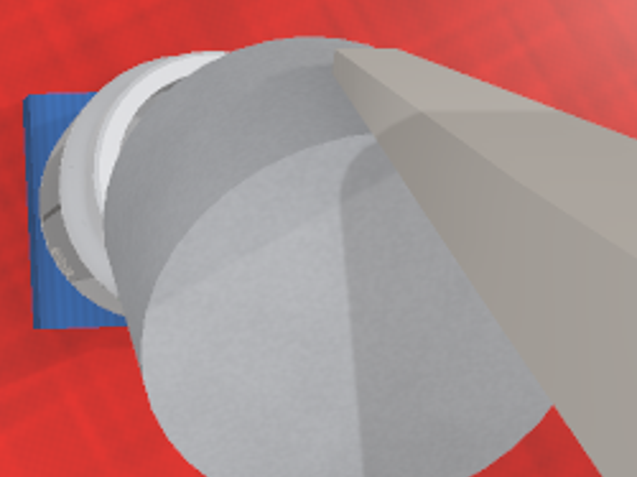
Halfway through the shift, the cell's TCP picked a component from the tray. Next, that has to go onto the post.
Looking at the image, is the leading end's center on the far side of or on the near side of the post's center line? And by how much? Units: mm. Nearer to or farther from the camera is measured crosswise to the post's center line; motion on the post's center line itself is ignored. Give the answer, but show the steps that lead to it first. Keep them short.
Leading end at (286, 210), post at (220, 173)
Gap along the axis ≈ 43.6 mm
Pushed straight on, it lands at (207, 232)
Its miss has a component of 34.4 px to the near side
Scale that way ≈ 5.6 px/mm
Offset = 34.4 / 5.6 = 6.1 mm
Answer: near side, 6.1 mm
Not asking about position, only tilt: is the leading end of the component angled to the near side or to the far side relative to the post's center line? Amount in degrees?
far side, 13°
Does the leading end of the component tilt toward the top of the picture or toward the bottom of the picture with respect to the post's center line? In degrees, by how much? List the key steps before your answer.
Leading end at (286, 210)
20 mm back along its center line: (335, 289)
If it were straight, that would be at (340, 195)
The difference has a component of 88.1 px toward the bottom of the picture
At about 8.63 px/mm, that's 88.1 / 8.63 = 10.2 mm
Its tail end leans asin(10.2 / 20) = 31° that way, so its leading end points toward the top of the picture
Answer: up, 31°
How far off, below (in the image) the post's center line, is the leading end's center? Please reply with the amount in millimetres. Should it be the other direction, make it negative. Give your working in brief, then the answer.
Leading end at (286, 210), post at (220, 173)
Gap along the axis ≈ 43.6 mm
Pushed straight on, it lands at (207, 232)
Its miss has a component of 50.2 px toward the bottom of the picture
Scale that way ≈ 5.81 px/mm
Offset = 50.2 / 5.81 = 8.6 mm
Answer: 8.6
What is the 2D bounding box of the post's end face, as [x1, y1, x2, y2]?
[99, 55, 341, 297]
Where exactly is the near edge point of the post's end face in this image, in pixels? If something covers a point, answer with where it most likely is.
(107, 215)
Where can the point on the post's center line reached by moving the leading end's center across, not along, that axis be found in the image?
(303, 136)
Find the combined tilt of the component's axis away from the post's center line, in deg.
33°
